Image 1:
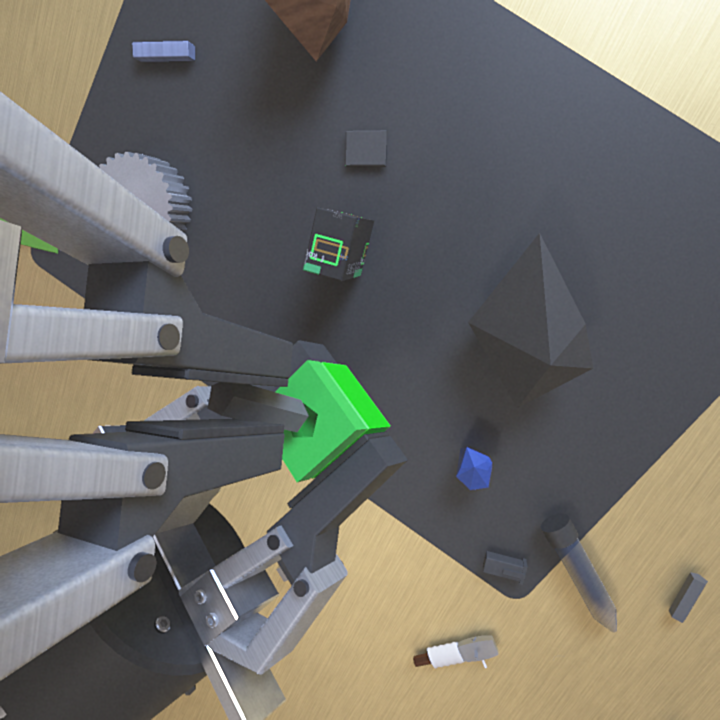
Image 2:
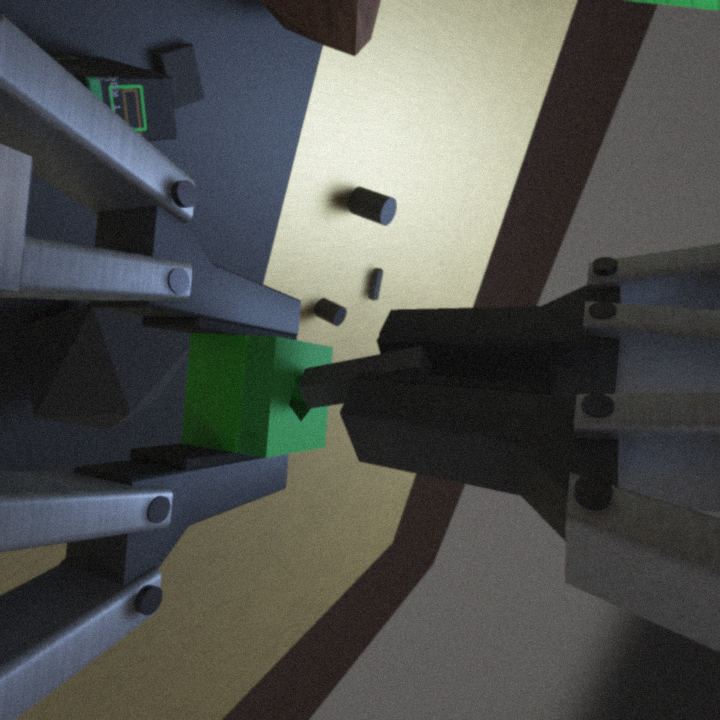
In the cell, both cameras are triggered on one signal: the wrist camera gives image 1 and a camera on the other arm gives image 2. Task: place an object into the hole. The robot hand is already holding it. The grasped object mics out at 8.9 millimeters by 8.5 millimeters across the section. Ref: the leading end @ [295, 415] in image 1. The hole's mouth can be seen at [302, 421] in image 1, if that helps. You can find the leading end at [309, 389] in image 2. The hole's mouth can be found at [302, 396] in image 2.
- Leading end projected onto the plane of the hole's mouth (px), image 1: [298, 415]
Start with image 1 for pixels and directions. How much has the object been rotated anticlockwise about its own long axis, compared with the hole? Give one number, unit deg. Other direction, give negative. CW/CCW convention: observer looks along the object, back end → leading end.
-21
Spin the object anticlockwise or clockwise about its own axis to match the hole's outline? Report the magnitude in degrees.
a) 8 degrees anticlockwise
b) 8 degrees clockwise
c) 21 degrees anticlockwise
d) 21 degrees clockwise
c
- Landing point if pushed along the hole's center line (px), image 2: [303, 388]
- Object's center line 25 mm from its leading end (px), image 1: [226, 398]
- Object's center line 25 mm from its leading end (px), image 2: [417, 370]
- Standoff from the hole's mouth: 1.6 mm
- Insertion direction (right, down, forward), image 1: [0.45, 0.07, 0.89]
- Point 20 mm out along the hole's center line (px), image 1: [257, 423]
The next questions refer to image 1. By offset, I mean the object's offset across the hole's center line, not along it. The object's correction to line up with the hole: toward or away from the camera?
Toward
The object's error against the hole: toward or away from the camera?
Away
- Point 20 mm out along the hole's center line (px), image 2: [386, 405]
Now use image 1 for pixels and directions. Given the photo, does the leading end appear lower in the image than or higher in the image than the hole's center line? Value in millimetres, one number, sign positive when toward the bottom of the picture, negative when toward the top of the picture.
-1.5
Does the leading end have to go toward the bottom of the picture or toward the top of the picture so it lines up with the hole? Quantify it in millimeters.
Down, 1.5 mm
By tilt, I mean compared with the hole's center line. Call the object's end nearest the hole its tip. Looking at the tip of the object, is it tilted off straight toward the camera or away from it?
Toward
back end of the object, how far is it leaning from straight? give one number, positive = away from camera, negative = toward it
+7°
